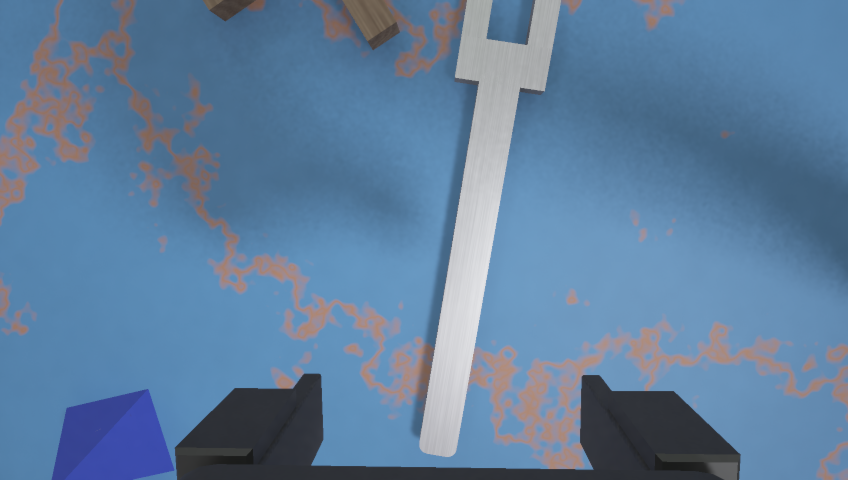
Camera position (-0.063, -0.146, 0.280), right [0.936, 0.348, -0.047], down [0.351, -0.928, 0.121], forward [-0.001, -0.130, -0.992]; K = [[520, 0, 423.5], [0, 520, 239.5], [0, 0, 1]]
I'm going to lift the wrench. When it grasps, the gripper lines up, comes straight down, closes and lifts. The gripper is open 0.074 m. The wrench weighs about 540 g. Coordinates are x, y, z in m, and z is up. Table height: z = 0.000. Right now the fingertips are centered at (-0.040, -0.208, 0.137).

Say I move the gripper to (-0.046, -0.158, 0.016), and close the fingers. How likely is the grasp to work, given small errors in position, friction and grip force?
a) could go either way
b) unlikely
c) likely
b

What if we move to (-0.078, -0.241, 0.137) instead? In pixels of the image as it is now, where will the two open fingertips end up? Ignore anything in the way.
(166, 459) and (413, 462)

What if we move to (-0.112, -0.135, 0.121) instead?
(189, 85) and (432, 80)

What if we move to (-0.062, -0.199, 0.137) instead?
(260, 351) and (518, 352)

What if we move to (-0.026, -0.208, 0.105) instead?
(379, 380) and (593, 382)
